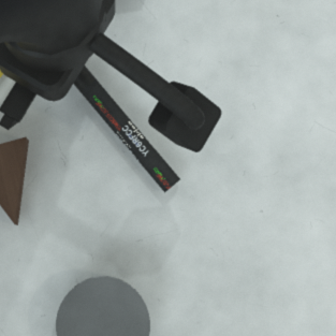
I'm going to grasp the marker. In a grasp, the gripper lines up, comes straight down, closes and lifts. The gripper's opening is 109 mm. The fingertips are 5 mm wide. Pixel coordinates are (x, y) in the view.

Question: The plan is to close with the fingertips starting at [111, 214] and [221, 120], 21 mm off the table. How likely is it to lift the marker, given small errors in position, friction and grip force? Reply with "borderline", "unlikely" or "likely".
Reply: unlikely
